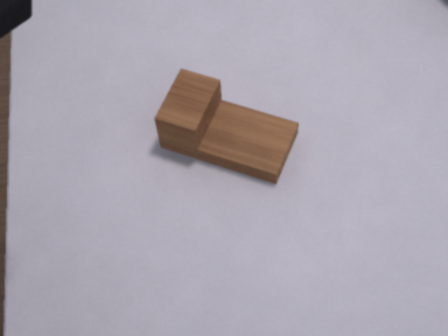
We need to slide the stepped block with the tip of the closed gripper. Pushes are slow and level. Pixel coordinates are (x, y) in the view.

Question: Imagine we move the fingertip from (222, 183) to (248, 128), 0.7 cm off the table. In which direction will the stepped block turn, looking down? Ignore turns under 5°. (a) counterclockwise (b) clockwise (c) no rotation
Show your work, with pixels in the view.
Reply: In the view, it goes mostly up.
The center of mass is at (214, 125). Projected to the push's height, it's at (214, 130).
The push's line passes right of the center of mass.
Pushing up, right of the center of mass, turns it counterclockwise.
Answer: a
